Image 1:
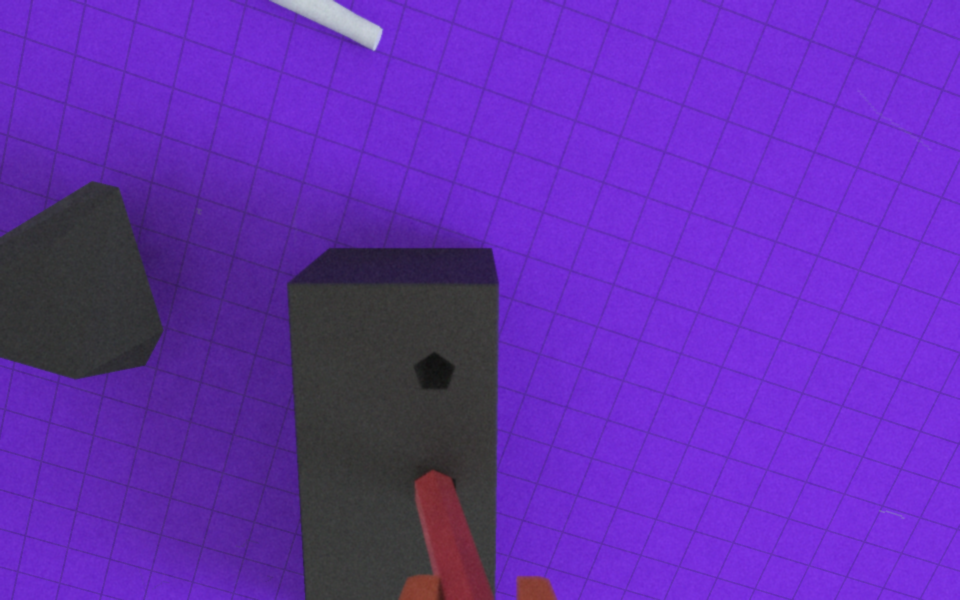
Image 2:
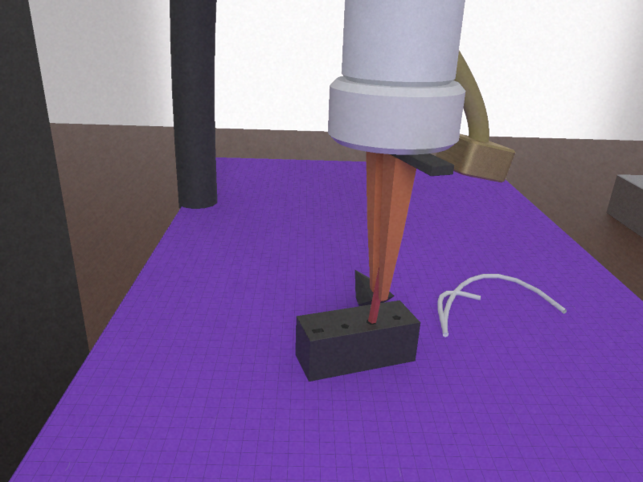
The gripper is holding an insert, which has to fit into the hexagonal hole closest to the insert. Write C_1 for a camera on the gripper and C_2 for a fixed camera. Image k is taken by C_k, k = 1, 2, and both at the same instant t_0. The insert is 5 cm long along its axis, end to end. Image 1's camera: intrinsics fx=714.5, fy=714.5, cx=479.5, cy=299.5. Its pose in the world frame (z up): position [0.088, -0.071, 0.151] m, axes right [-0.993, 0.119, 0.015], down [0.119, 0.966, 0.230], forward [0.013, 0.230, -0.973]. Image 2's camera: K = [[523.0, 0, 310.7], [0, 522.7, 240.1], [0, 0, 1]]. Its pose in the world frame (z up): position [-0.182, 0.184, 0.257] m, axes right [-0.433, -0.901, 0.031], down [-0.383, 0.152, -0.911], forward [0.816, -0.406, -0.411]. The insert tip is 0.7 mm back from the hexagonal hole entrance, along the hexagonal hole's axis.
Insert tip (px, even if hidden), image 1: (432, 487)
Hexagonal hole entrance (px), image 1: (435, 490)
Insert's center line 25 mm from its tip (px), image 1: (458, 574)
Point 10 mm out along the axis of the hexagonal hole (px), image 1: (432, 521)
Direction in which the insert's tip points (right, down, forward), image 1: [-0.21, -0.24, 0.95]
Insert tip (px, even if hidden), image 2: (372, 320)
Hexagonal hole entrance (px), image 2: (371, 321)
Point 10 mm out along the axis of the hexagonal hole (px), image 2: (372, 310)
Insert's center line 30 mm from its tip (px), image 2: (378, 291)
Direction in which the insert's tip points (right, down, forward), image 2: [-0.08, 0.81, 0.57]
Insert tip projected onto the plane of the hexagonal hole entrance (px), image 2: (372, 321)
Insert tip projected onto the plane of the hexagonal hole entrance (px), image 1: (432, 485)
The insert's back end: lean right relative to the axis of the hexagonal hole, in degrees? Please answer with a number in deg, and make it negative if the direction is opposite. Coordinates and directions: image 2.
4
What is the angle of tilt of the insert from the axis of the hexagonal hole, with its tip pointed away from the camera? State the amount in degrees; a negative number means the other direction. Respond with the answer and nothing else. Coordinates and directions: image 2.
10
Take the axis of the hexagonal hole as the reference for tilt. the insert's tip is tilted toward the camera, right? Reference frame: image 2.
no
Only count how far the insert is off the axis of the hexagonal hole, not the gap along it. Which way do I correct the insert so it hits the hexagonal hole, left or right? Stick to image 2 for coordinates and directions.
left
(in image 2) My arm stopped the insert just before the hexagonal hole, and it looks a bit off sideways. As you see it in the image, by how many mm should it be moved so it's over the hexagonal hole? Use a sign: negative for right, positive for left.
+0.7 mm
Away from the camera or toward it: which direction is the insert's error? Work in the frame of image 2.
Away from the camera.
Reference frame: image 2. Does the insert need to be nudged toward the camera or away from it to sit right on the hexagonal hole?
Toward it
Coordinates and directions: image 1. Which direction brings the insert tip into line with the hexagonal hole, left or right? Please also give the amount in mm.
Right, 0.5 mm
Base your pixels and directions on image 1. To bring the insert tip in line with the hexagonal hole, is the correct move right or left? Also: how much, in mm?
Right, 0.5 mm
